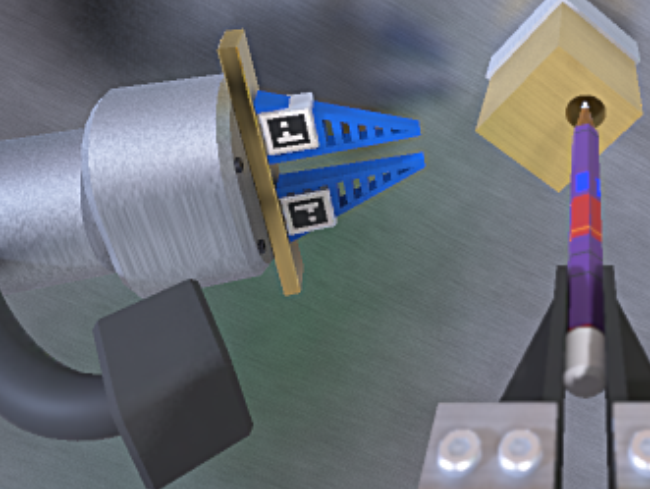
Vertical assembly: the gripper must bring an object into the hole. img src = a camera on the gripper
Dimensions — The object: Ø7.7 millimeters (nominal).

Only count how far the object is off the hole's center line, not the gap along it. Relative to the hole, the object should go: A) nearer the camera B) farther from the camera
B
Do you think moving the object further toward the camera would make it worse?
Yes
